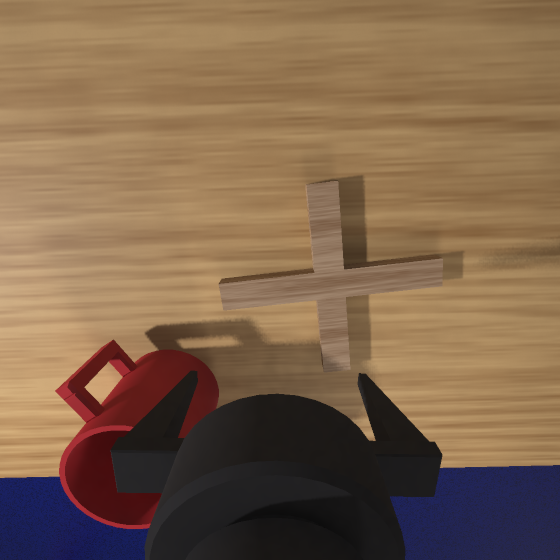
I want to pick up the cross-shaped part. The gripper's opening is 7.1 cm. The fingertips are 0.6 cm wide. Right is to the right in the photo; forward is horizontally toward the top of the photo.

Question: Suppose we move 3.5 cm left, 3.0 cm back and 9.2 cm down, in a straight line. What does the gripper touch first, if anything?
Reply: Nothing
